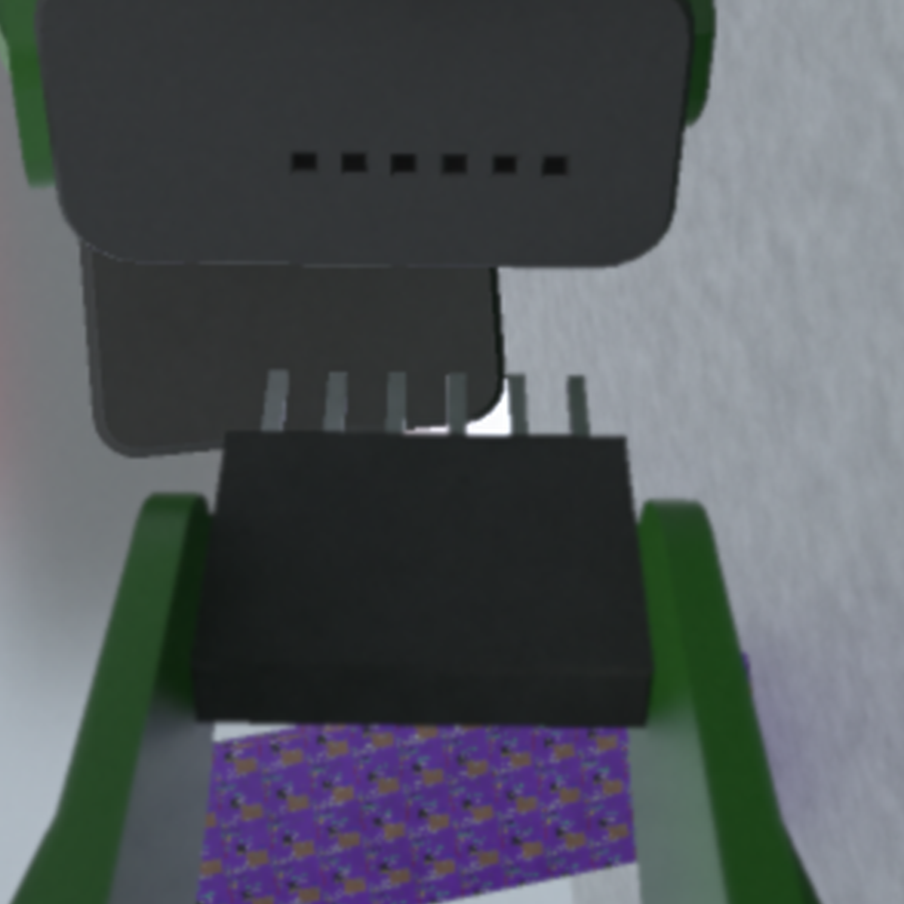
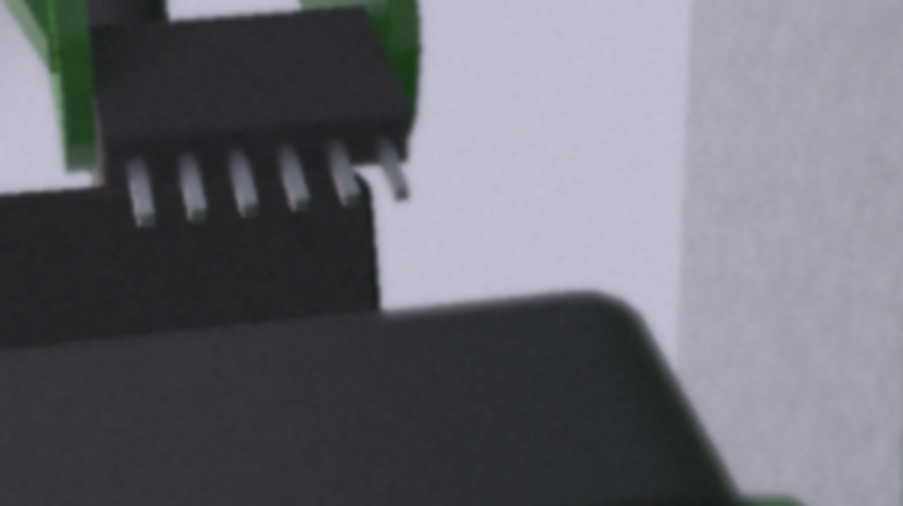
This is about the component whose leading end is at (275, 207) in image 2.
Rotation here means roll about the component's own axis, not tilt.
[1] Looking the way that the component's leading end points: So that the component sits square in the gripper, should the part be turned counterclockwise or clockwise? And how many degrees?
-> 0°
